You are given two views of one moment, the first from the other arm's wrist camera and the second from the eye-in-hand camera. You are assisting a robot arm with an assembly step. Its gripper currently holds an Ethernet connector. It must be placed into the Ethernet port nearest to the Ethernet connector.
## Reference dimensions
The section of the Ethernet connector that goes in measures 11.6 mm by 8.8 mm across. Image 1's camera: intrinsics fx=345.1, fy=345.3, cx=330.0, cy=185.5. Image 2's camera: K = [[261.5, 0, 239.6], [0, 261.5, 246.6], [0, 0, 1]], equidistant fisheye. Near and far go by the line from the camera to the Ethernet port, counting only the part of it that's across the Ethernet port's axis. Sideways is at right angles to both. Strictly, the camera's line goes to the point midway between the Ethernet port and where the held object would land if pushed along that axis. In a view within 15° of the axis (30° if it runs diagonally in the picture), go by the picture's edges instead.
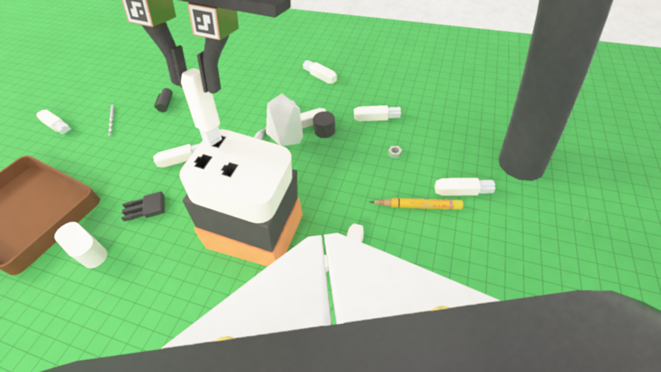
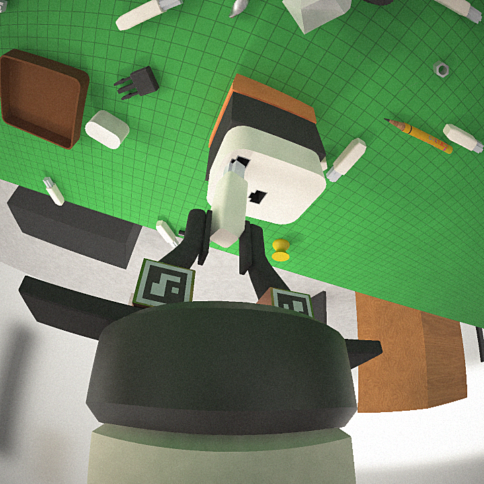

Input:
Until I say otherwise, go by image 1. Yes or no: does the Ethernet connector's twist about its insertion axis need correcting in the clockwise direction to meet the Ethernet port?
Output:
No

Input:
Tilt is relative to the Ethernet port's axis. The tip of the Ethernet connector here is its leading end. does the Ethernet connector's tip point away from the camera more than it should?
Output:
no
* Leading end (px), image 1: [213, 141]
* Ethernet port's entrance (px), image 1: [218, 141]
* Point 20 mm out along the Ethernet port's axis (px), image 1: [212, 122]
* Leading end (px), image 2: [234, 169]
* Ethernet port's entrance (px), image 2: [240, 165]
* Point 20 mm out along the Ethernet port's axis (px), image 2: [239, 189]
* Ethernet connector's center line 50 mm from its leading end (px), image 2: [225, 228]
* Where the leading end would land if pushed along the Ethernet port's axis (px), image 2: [234, 167]
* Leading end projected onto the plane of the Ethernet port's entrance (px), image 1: [213, 142]
